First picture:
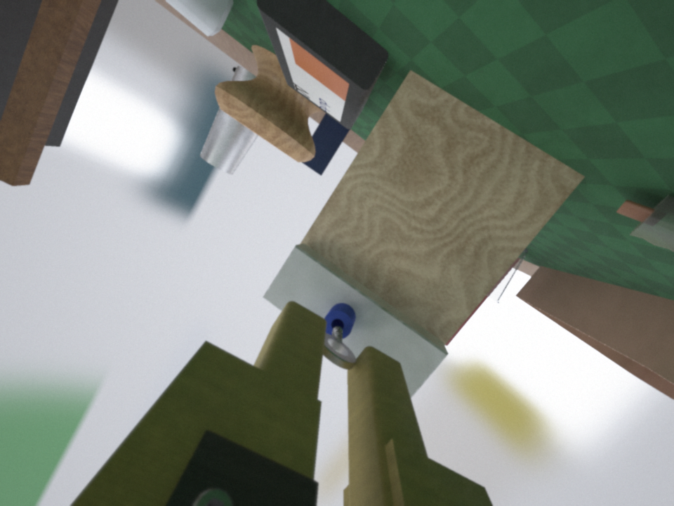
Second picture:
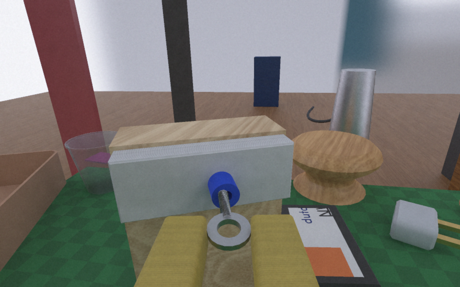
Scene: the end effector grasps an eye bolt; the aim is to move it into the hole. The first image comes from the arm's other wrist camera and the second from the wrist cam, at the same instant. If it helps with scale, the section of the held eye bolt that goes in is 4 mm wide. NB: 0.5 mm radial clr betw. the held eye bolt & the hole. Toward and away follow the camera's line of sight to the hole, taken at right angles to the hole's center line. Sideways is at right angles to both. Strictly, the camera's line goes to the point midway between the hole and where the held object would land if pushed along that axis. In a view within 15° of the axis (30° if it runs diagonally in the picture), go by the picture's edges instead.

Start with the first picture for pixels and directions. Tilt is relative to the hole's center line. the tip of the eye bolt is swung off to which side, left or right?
left
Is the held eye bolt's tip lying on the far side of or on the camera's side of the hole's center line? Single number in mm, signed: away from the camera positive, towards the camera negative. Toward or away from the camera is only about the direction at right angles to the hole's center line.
2.0
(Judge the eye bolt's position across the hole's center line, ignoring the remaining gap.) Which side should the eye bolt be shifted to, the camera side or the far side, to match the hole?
The camera side, 2.0 mm.
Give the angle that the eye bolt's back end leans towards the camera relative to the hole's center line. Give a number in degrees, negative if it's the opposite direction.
7
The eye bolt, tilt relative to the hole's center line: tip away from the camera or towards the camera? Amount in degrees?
7 deg away
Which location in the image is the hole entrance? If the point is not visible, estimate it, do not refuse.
(337, 325)
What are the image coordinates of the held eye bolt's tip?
(337, 331)
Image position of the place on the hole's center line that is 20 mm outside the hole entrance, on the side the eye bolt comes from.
(325, 347)
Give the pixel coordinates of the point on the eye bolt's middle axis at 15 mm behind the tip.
(336, 345)
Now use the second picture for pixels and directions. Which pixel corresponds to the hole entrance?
(226, 196)
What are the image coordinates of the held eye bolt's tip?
(222, 193)
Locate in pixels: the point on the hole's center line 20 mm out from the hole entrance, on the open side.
(238, 228)
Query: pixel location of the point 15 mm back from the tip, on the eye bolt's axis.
(227, 221)
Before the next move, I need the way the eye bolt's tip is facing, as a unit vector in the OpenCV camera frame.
[-0.13, -0.49, 0.86]
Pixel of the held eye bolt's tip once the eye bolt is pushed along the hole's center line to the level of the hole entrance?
(222, 192)
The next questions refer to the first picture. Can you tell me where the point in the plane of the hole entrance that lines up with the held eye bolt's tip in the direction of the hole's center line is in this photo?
(337, 330)
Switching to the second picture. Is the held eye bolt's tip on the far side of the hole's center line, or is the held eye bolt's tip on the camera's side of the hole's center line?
camera's side
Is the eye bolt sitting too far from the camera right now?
No
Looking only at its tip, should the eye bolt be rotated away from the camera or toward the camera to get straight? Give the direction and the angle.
Away from the camera, 6°
